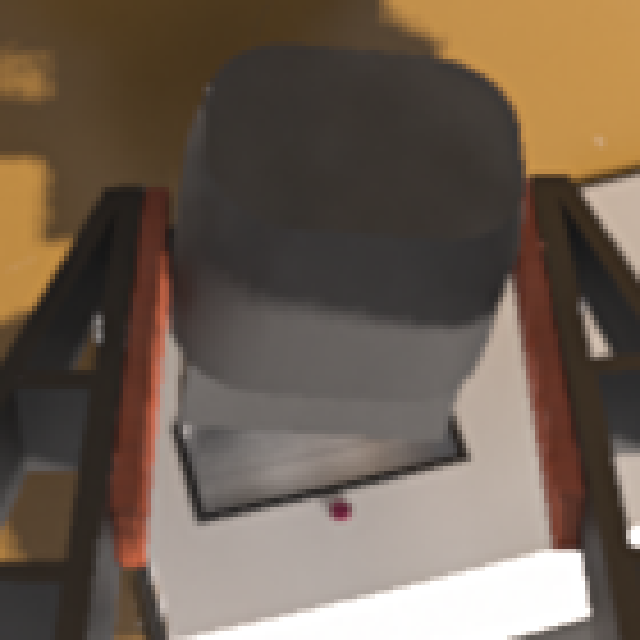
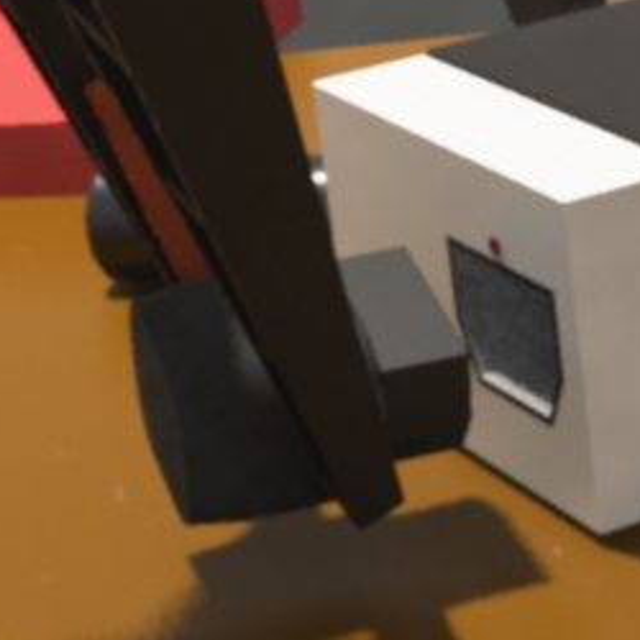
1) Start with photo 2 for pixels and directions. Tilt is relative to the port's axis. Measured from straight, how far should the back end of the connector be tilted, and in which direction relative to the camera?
9°, toward the camera
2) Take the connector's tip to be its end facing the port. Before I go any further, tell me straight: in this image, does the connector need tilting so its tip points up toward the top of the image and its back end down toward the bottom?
Yes
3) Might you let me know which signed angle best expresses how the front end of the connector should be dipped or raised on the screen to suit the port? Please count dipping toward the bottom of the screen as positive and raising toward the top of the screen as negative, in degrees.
-4°
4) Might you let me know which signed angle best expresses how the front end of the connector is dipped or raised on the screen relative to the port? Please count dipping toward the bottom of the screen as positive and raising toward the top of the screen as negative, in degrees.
+4°
